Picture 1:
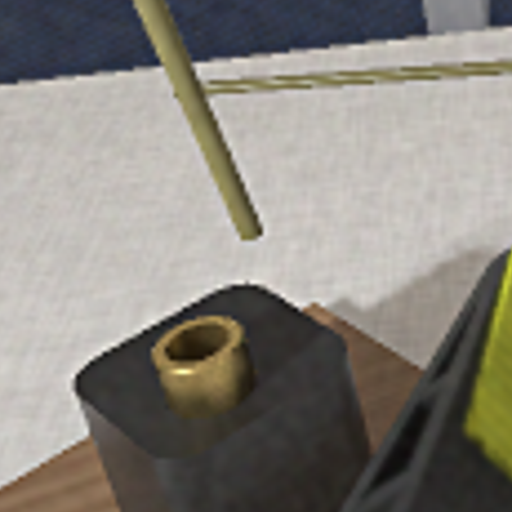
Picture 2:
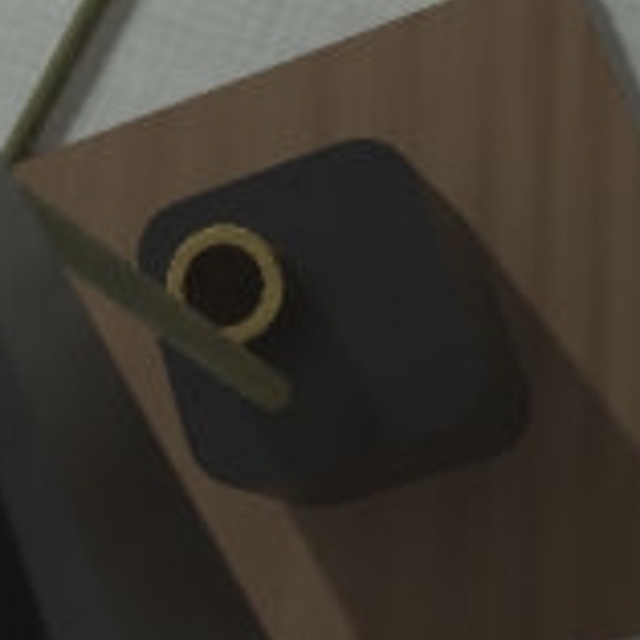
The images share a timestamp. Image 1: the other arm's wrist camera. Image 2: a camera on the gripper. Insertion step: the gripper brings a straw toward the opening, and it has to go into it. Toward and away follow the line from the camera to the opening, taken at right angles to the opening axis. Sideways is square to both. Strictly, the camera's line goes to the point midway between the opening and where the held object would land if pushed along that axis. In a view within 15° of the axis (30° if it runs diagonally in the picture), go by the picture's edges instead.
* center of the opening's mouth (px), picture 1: (197, 342)
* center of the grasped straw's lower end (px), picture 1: (251, 233)
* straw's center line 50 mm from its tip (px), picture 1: (155, 14)
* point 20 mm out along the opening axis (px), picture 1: (170, 254)
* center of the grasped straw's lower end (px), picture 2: (272, 392)
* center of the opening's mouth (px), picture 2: (222, 285)
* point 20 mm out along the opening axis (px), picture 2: (173, 258)
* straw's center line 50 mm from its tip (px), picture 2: (110, 274)
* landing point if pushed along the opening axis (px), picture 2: (299, 403)
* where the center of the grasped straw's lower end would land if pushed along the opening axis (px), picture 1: (265, 285)
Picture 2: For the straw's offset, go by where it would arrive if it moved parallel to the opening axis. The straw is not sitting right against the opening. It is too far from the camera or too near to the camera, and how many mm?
Too near to the camera, by 16.0 mm.
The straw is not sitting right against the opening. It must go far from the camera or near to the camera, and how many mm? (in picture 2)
Far from the camera, by 16.0 mm.
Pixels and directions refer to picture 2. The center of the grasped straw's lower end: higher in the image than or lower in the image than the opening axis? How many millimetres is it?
lower, 9.4 mm
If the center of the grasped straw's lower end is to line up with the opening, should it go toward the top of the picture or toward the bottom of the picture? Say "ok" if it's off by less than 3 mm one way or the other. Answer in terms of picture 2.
up
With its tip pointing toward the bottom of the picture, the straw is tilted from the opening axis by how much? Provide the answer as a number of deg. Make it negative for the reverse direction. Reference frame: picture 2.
5
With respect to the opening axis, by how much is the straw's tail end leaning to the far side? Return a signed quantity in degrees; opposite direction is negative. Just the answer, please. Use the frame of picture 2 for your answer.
6
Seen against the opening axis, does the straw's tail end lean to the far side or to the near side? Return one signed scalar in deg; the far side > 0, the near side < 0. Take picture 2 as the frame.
6
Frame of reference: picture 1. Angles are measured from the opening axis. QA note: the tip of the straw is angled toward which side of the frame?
Right
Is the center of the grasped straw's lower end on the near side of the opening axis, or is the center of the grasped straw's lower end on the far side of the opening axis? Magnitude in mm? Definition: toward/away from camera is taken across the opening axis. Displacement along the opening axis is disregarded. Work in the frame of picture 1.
far side, 11.9 mm
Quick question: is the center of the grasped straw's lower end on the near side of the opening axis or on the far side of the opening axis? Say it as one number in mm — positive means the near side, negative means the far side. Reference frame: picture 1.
-11.9
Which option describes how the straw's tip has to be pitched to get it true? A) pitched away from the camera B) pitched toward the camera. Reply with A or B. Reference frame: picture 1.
B
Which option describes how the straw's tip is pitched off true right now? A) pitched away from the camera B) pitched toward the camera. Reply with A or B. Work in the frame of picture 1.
A
